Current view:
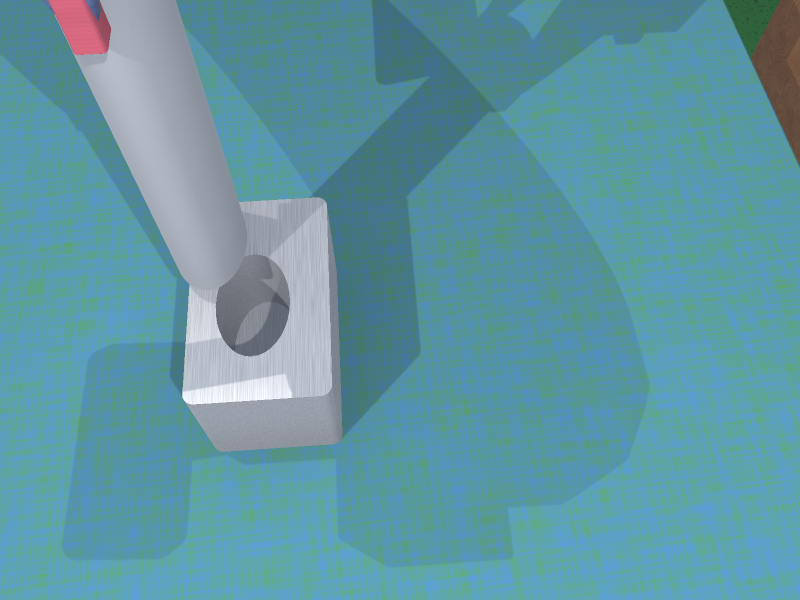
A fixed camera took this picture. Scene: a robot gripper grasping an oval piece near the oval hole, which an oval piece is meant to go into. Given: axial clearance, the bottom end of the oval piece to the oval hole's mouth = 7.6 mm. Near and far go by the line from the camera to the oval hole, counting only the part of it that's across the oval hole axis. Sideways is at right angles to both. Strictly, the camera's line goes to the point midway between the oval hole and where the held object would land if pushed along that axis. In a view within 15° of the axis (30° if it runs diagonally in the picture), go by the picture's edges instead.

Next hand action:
Move the oval piece 6 mm right and 25 mm to the near side. Then guide it straight in.

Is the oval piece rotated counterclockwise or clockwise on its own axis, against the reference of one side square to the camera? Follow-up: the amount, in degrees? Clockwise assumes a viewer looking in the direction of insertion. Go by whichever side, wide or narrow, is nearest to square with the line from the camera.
clockwise, 20°

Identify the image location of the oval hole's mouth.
[252, 303]

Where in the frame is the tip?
[210, 240]

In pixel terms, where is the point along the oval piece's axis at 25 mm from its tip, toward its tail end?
[193, 197]

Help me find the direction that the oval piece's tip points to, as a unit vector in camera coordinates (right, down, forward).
[0.01, 0.48, 0.88]

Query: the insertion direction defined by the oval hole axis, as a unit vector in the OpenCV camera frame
[0.01, 0.48, 0.88]

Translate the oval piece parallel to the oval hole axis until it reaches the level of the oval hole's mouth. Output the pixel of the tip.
[215, 252]
